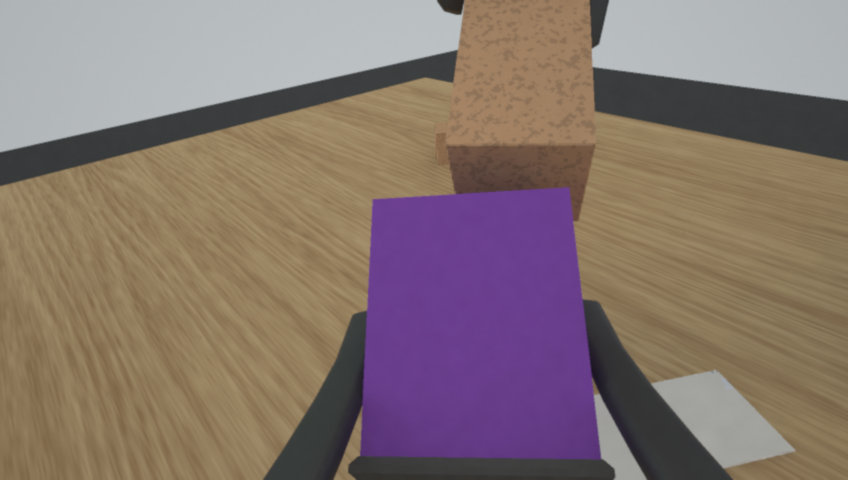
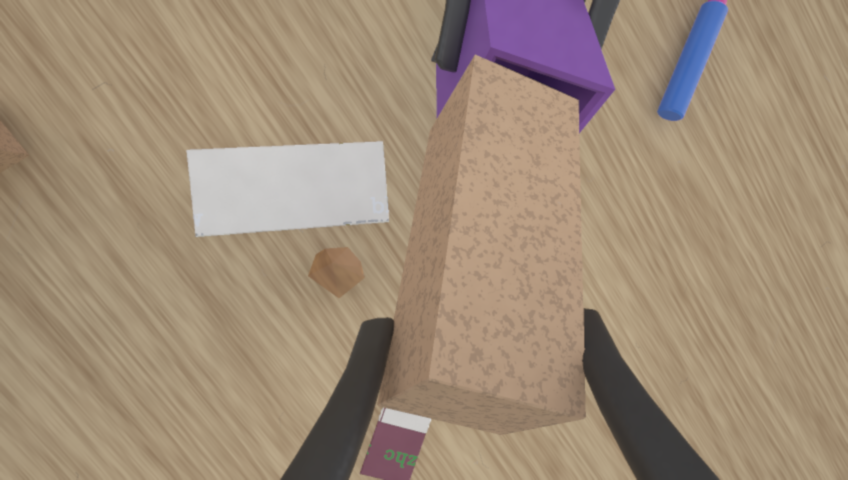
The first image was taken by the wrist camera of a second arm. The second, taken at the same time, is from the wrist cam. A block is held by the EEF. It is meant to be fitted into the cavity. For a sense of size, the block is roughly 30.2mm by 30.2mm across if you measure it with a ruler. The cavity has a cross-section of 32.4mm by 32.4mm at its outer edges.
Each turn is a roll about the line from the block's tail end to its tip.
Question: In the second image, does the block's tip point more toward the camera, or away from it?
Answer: away
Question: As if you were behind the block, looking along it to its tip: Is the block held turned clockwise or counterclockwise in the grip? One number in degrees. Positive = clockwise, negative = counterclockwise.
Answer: 28.1
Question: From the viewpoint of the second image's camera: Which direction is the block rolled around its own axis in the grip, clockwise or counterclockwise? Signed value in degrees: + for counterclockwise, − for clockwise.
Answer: -28.1
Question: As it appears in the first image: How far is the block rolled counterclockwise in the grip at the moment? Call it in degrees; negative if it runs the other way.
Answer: 28.1
